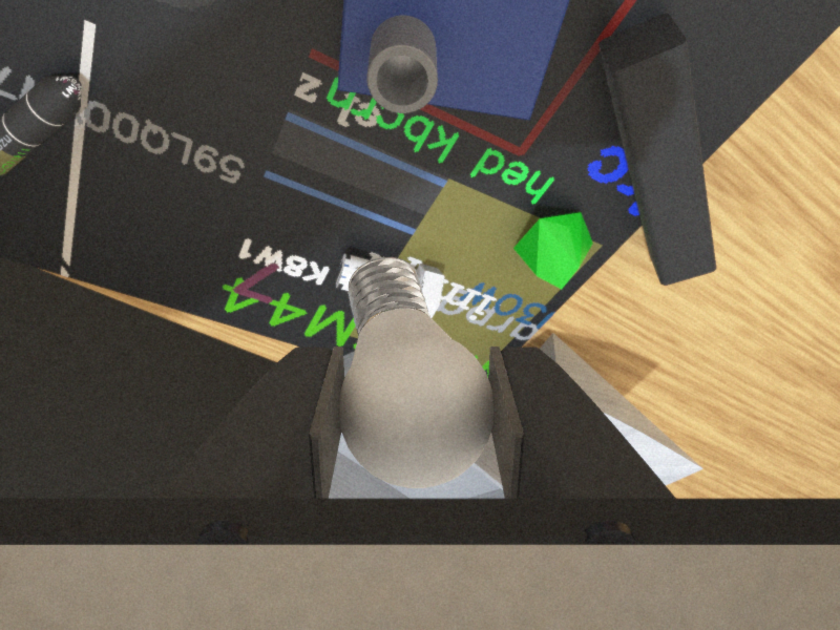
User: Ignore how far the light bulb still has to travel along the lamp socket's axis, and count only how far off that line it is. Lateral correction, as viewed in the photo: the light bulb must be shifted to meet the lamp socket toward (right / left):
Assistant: Right
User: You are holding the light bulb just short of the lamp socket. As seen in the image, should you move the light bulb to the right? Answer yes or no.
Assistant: Yes
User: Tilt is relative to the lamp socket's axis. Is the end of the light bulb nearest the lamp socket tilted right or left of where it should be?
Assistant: left
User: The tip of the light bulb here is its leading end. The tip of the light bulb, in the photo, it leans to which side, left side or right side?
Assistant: left
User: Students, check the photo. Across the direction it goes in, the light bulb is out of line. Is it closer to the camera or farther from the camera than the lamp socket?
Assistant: Closer
